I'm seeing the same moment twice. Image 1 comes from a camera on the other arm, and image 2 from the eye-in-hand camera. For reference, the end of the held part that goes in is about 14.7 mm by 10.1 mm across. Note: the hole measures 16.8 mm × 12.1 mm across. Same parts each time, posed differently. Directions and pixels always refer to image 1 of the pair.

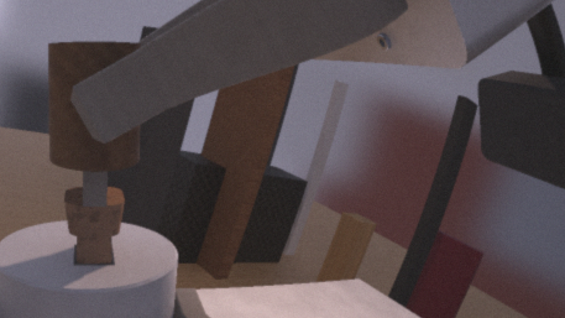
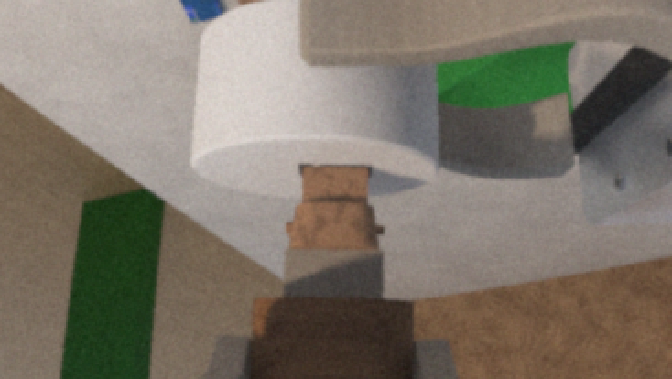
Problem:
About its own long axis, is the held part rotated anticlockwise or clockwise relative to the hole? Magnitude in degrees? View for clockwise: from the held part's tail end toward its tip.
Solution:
0°

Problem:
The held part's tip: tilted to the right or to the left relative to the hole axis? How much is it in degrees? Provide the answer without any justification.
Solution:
0°

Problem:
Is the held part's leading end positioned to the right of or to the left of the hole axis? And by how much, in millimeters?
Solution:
0.0 mm

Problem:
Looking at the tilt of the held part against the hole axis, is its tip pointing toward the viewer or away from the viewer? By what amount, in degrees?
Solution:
0°

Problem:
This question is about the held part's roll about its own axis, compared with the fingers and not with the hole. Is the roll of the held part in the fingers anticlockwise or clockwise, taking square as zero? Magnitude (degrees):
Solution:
0°

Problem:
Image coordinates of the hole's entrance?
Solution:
(93, 254)

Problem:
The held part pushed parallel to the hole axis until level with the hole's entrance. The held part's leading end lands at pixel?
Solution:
(93, 254)

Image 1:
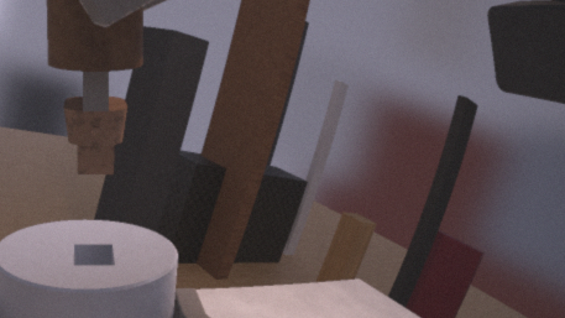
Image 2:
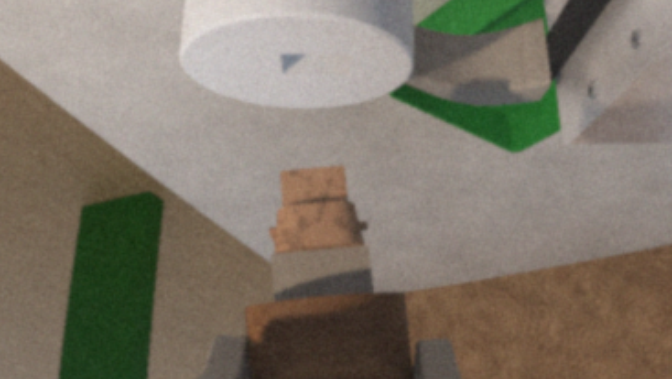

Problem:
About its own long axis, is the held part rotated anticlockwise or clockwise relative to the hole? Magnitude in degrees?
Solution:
0°

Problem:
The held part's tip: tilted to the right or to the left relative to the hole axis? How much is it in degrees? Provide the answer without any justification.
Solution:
0°

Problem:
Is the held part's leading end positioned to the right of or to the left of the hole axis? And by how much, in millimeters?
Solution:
0.2 mm right

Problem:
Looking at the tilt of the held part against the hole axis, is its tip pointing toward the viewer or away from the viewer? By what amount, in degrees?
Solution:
6° away

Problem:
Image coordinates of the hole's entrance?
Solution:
(93, 254)

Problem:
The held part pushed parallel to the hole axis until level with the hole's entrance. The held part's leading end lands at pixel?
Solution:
(94, 254)
